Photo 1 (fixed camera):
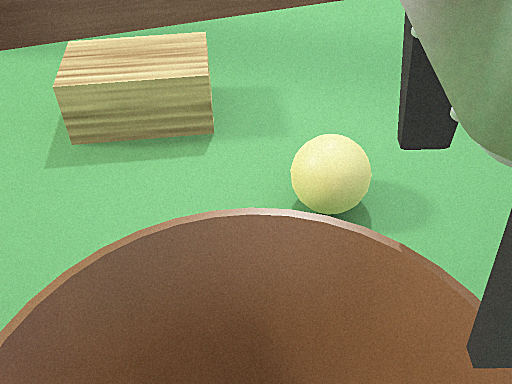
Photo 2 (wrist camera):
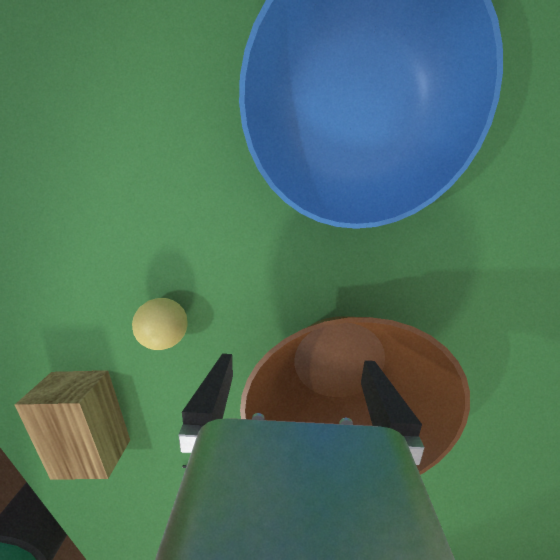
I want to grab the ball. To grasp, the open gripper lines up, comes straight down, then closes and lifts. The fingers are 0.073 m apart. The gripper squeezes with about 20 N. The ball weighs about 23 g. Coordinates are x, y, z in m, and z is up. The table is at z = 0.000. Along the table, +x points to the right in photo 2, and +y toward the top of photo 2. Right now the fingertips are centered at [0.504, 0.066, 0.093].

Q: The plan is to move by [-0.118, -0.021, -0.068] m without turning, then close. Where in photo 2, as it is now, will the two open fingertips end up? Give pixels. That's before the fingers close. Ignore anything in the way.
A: [103, 331] and [193, 335]

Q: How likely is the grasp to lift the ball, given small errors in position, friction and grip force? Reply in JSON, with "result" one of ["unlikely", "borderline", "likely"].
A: {"result": "likely"}

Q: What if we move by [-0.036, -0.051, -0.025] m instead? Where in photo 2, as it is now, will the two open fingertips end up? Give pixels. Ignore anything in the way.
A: [192, 402] and [295, 407]

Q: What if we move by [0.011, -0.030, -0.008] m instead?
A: [254, 397] and [372, 403]
